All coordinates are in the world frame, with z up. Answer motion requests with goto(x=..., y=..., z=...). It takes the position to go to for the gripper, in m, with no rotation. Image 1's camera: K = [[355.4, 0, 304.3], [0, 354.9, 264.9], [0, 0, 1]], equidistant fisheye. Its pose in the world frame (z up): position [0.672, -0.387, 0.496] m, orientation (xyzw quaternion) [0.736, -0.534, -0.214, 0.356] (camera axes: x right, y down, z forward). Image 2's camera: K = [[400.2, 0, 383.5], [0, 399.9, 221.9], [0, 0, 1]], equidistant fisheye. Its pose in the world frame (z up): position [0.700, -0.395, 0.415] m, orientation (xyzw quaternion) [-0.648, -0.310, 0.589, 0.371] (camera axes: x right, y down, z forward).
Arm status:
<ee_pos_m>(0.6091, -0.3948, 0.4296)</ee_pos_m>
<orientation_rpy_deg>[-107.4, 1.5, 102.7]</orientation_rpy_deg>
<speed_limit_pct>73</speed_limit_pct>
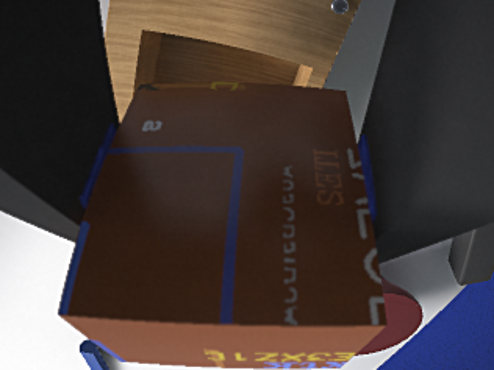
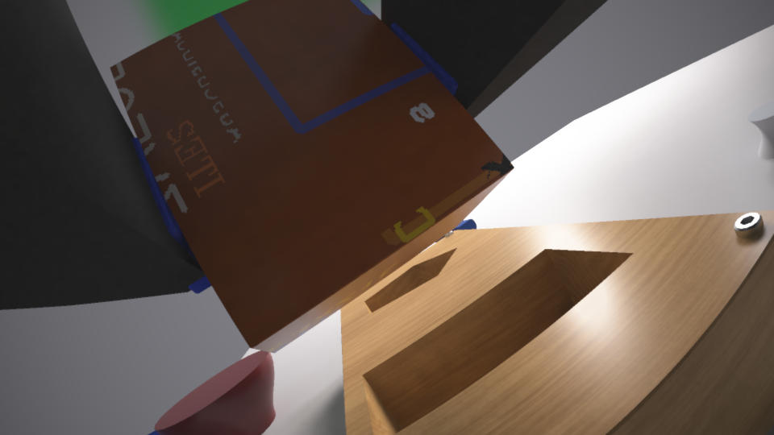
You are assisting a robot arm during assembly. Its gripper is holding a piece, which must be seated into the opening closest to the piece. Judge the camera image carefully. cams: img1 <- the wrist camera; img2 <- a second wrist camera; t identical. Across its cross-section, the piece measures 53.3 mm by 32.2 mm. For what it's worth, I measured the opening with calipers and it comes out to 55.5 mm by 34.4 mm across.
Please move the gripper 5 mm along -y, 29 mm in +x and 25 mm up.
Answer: goto(x=0.6381, y=-0.3998, z=0.4546)

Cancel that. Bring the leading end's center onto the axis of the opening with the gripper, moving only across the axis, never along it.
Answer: goto(x=0.6097, y=-0.3840, z=0.4296)
